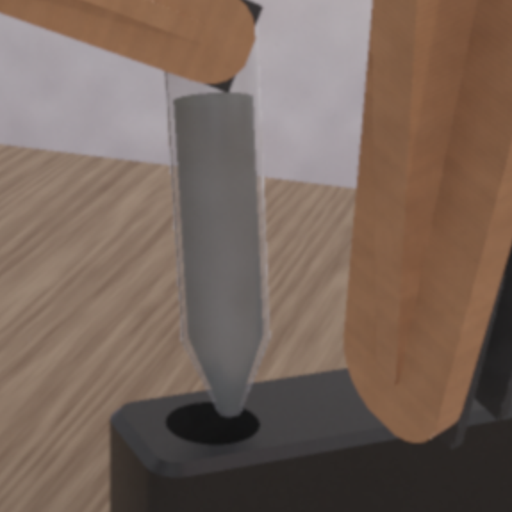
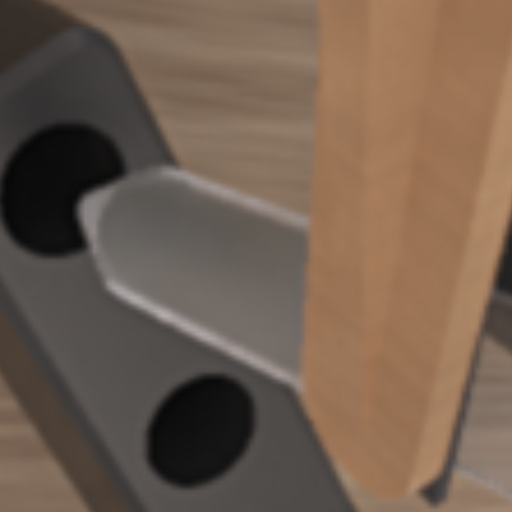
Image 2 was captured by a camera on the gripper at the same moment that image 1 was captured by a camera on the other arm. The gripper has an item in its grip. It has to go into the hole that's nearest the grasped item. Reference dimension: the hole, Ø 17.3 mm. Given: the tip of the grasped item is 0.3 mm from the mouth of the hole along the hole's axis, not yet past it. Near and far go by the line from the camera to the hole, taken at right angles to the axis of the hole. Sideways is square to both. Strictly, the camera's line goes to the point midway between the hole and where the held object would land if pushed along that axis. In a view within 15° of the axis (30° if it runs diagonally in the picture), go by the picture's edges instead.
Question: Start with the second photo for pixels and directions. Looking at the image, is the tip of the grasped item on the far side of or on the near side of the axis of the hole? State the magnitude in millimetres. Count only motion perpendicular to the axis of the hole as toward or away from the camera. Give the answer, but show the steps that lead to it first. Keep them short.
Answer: The second photo: tip at [94, 209], hole at [63, 191]
The first photo: tip at [229, 412], hole at [212, 422]
Let g be the gap along the axis, d the offset away from the second photo's camera, and s the offset downward in the second photo
s ≈ -0.6 mm
In the second photo it looks 4.3 mm out along the axis: 0.51 g + 0.86 d = 4.3
In the first photo it looks 2.0 mm out along the axis: 0.89 g + 0.32 d - 0.33 s = 2.0
Solving: g = 0.3 mm, d = 4.8 mm
Answer: 4.8 mm to the far side
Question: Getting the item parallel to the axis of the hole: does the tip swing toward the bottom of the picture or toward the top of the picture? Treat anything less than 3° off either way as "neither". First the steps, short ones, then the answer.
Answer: Tip at [94, 209]
50 mm back along its center line: [341, 319]
If it were straight, that would be at [306, 370]
The difference has a component of 61.7 px toward the top of the picture
At about 10.13 px/mm, that's 61.7 / 10.13 = 6.1 mm
Its back end leans asin(6.1 / 50) = 7° that way, so its tip points toward the bottom of the picture
Answer: Up
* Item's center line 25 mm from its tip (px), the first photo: [222, 282]
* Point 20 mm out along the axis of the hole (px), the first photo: [216, 322]
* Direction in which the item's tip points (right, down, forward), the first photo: [0.05, 0.94, 0.35]
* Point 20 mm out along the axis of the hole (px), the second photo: [136, 247]
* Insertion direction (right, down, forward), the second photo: [-0.47, -0.40, 0.78]
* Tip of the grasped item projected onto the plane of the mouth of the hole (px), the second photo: [93, 208]
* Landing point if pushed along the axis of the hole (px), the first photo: [229, 414]
